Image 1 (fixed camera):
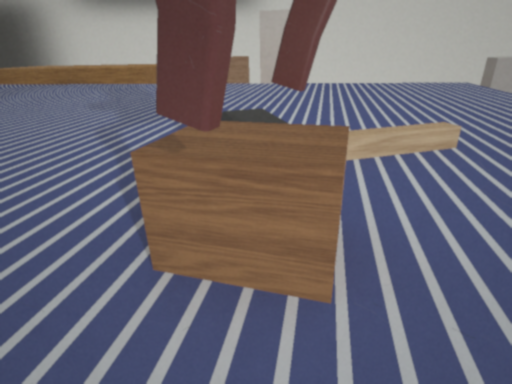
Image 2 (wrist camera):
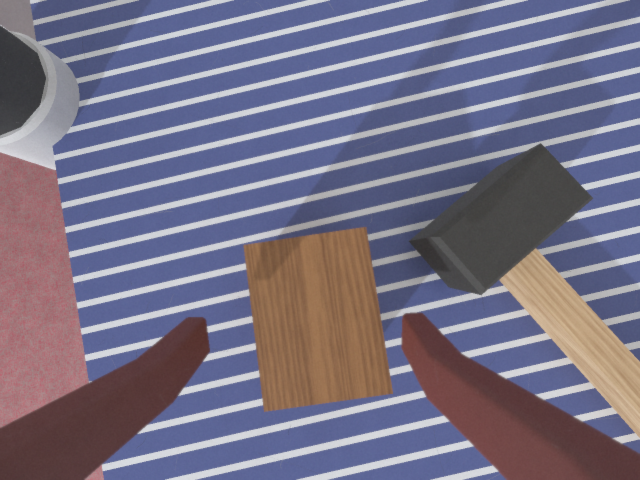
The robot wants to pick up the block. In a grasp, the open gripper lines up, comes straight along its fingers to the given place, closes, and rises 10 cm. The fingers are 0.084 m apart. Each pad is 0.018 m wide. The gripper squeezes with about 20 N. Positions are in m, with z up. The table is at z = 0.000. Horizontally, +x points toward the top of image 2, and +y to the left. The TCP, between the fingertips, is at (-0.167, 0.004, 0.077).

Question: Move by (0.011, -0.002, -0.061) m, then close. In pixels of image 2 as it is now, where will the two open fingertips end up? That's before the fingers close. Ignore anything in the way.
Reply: (254, 291) and (377, 288)

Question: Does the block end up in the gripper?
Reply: Yes

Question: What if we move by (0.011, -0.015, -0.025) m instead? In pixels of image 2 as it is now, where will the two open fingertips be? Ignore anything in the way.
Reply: (257, 300) and (414, 297)

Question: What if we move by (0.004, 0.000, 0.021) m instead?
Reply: (179, 342) and (420, 338)

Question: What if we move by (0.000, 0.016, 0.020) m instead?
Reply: (135, 353) and (372, 349)

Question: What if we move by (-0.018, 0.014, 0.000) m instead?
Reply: (175, 377) and (370, 375)

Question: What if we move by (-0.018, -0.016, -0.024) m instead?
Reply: (258, 357) and (419, 354)

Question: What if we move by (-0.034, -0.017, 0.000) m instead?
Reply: (244, 417) and (443, 414)

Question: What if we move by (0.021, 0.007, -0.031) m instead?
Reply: (222, 280) and (371, 276)
